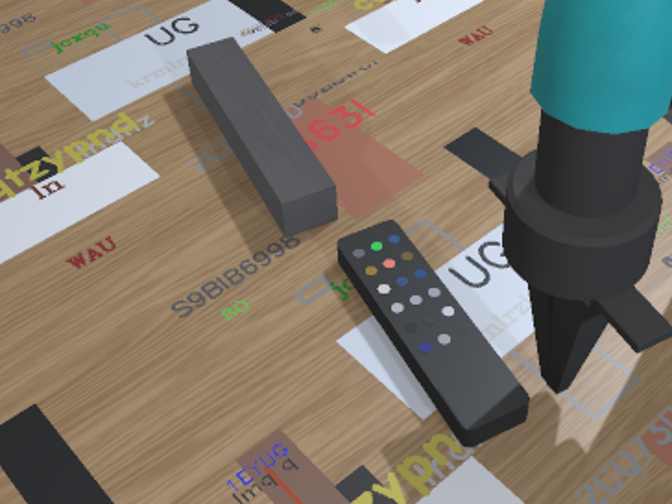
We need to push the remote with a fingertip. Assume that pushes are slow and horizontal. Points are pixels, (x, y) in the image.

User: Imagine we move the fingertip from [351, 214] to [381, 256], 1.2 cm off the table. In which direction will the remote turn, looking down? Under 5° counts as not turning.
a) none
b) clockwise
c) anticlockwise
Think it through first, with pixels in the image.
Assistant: In the image, it goes mostly down.
The center of mass is at [426, 323].
The push's line passes through the center of mass.
Pushing down, through the center of mass, slides it with almost no turn.
Answer: a
